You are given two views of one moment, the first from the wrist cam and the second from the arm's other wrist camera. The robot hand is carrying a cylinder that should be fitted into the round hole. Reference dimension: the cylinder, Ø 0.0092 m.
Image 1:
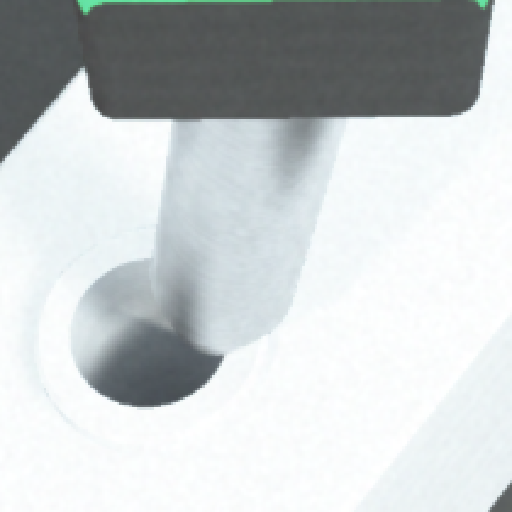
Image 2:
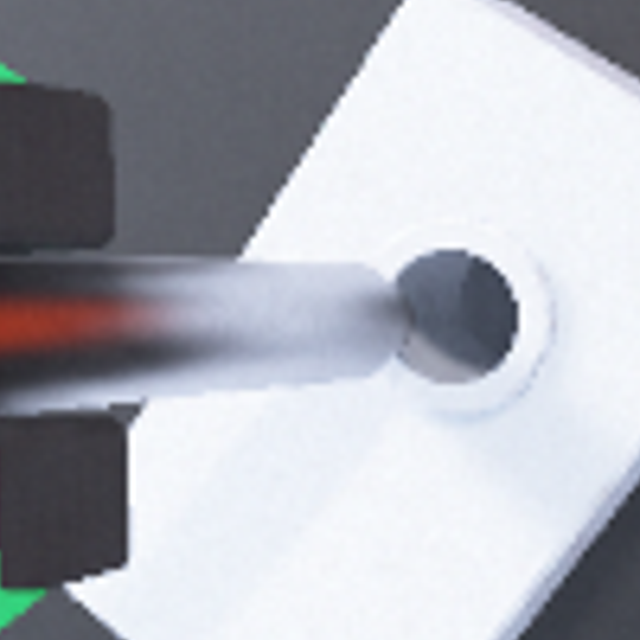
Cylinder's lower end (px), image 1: (215, 314)
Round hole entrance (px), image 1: (149, 332)
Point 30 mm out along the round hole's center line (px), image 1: (73, 74)
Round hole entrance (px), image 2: (449, 317)
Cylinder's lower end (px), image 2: (382, 319)
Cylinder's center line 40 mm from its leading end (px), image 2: (73, 333)
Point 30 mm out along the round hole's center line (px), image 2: (330, 347)
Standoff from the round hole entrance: 3 mm
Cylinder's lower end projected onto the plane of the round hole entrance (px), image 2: (391, 317)
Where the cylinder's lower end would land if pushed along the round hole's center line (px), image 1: (219, 332)
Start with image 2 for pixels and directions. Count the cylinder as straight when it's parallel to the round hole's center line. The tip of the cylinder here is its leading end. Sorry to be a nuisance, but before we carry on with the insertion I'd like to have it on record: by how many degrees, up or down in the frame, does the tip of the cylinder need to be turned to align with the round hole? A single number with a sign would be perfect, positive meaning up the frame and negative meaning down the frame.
+5°
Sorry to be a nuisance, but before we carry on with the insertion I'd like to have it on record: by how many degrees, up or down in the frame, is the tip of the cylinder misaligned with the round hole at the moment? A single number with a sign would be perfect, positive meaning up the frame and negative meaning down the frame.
-5°
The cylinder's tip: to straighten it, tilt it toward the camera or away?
Away, by 11°.
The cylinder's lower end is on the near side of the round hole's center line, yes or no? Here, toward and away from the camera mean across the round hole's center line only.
No
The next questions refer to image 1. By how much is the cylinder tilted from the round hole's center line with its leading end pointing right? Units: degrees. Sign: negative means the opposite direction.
-10
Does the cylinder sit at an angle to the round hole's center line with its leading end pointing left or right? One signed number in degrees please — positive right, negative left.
-10
